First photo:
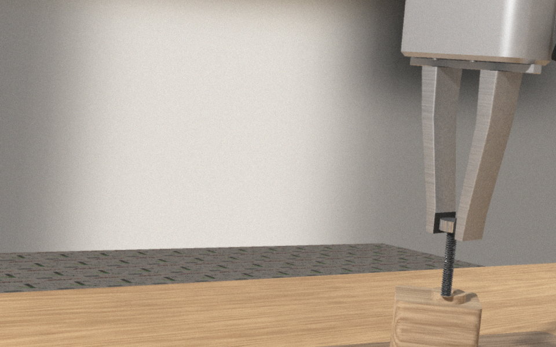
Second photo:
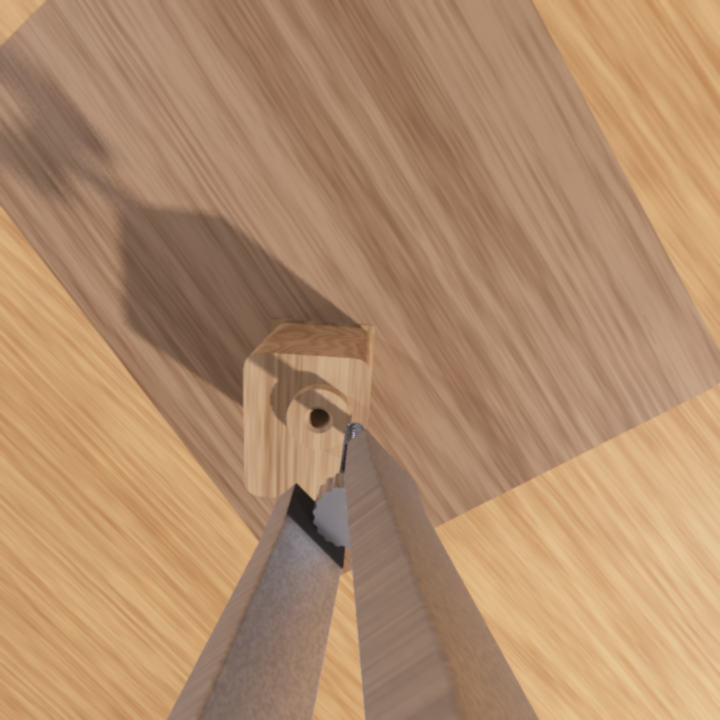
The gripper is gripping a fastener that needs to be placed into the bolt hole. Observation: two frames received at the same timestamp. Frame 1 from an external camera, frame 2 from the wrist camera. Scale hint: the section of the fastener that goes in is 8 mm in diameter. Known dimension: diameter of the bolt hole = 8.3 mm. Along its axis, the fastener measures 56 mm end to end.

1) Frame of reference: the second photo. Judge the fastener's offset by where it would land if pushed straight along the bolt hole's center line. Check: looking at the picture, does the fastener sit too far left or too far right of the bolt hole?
Too far right
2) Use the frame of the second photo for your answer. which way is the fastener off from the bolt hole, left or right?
right
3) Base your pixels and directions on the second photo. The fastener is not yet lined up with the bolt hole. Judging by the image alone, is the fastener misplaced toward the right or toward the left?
Toward the right
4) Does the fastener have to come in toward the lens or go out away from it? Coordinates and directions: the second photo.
in
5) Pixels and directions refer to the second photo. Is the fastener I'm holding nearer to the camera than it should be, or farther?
It's farther than it should be.
